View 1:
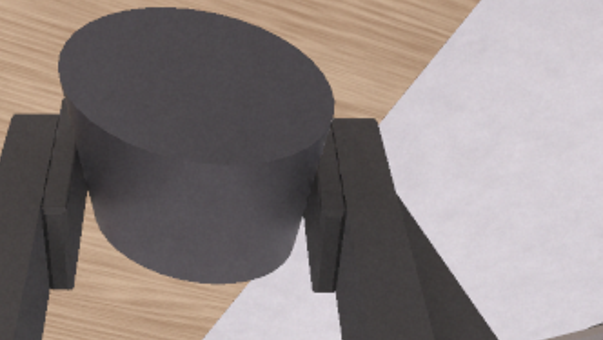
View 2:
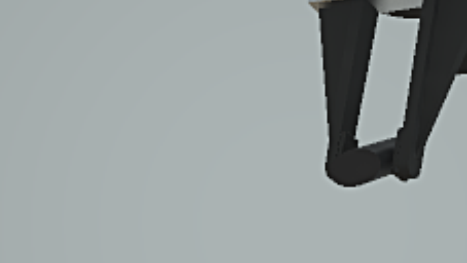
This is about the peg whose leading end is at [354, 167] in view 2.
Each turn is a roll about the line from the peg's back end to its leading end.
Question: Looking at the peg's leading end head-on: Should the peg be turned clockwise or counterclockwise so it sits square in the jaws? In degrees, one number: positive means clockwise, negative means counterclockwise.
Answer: 13
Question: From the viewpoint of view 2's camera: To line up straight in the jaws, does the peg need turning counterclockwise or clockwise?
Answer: Clockwise
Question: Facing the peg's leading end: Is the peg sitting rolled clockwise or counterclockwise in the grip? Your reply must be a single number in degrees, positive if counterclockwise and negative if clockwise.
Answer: 13
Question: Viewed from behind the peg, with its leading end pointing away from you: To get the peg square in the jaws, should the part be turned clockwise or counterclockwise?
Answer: Counterclockwise
